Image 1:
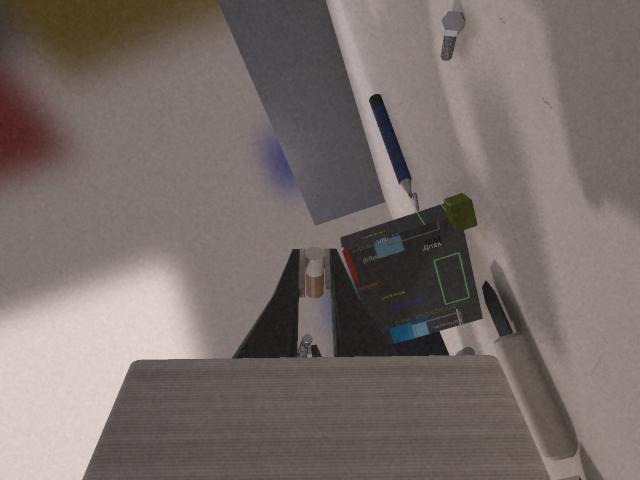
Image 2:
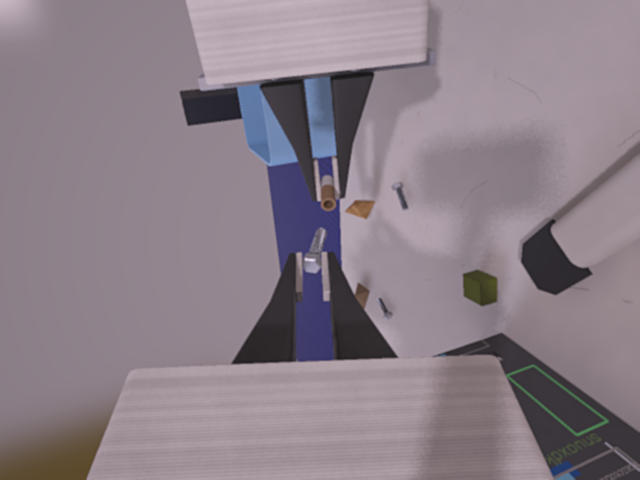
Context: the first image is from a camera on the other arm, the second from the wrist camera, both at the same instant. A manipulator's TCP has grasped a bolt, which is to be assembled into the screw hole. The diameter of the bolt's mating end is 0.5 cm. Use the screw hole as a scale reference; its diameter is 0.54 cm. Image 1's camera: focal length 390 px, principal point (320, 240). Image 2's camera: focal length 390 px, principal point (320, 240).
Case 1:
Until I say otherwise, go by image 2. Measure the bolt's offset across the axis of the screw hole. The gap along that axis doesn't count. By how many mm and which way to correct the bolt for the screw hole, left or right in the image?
3.8 mm right

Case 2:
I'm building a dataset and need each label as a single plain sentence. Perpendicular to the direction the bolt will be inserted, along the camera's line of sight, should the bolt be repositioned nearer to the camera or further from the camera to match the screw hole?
It should be repositioned further from the camera.

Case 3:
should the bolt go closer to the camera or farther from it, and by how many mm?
farther from the camera, 4.5 mm

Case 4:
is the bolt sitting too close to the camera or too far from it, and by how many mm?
too close to the camera, 4.5 mm

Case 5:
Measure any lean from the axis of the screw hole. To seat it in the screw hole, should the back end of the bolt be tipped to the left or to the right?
right

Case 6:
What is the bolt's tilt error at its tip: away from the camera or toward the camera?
The tip is off by 3° toward the camera.

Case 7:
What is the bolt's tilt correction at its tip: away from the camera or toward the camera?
The tip needs 3° away from the camera.
